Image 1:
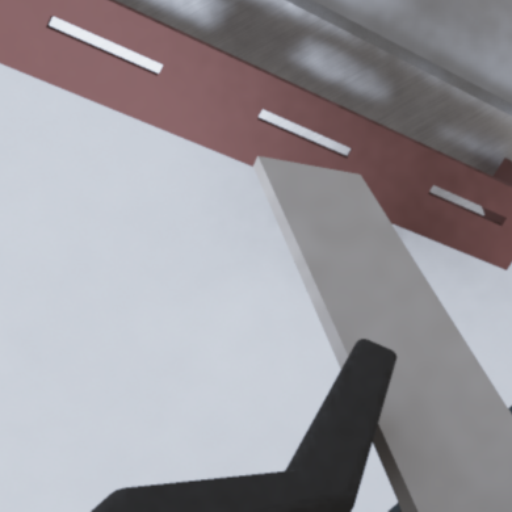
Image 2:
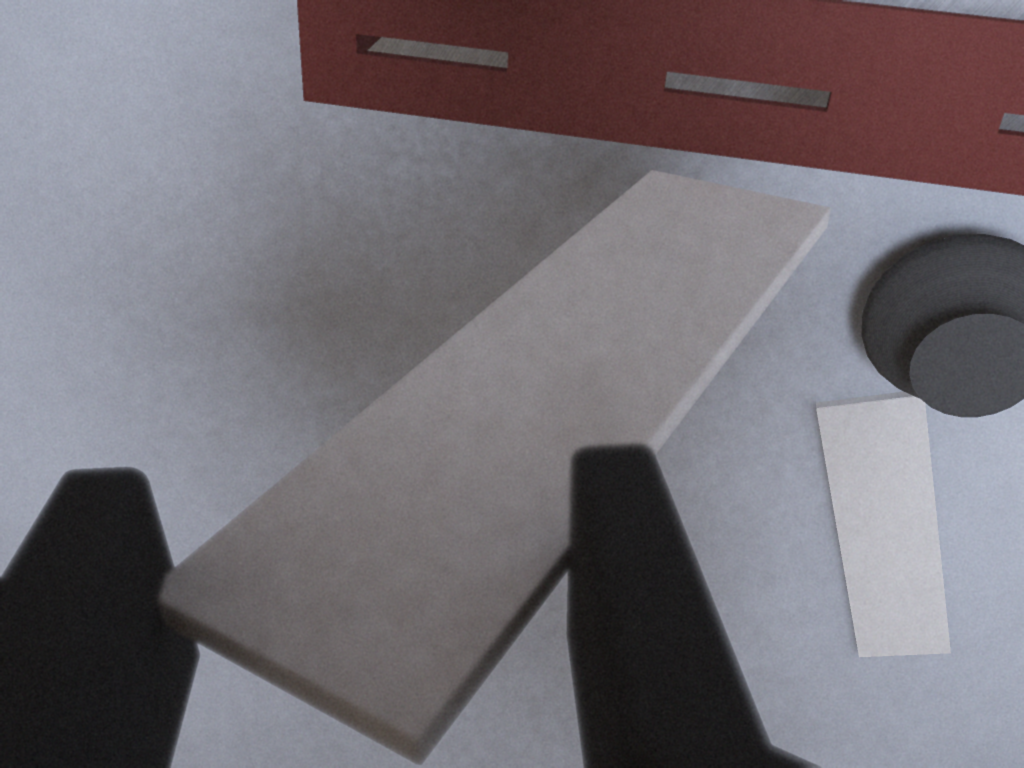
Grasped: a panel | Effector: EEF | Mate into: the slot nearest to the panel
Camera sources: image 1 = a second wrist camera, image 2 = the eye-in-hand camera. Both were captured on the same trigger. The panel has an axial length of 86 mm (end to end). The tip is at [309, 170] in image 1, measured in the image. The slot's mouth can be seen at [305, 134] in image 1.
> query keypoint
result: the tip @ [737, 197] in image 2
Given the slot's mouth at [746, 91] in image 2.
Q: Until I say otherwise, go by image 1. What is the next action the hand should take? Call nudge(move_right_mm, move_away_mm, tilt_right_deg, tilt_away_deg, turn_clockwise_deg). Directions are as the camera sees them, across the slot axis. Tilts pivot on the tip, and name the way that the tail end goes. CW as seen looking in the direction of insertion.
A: nudge(-1.6, 4.0, -19, -5, 4)
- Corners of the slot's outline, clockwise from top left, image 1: [262, 109], [352, 149], [346, 158], [257, 119]
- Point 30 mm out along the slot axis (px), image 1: [298, 190]
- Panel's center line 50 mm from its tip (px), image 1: [395, 331]
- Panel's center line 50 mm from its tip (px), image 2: [542, 397]
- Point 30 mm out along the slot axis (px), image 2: [745, 171]
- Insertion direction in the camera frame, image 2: [0.20, -0.56, 0.80]
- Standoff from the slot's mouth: 28.0 mm
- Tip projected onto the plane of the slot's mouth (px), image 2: [739, 119]
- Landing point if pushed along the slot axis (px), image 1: [314, 121]

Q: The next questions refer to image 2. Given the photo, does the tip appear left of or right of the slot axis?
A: Left

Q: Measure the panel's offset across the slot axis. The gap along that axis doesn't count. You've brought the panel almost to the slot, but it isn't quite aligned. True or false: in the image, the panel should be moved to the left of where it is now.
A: False
